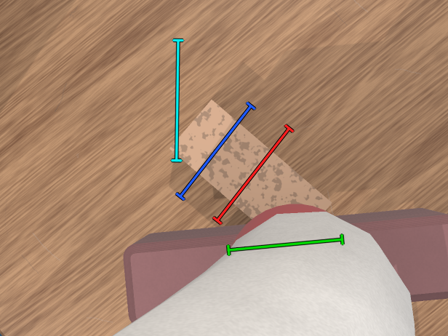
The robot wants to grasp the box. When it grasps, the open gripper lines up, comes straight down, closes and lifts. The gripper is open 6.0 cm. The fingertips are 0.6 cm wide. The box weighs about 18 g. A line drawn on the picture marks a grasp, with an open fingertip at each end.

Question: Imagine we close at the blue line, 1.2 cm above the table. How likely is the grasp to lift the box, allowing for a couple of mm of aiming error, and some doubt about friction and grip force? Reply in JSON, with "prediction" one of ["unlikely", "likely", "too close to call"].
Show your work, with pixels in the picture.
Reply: Open fingertips: [180, 196] and [250, 105]
Way in: clear.
The fingers overlap it by 1.5 cm from their tips.
Width at the pads: 3.2 cm
Once gripped, the pads press on it head-on.
Weight: about 18 g
Center of mass: [250, 175], 2.2 cm horizontally from the middle of where it's gripped
The pads can hold that.
Answer: {"prediction": "likely"}
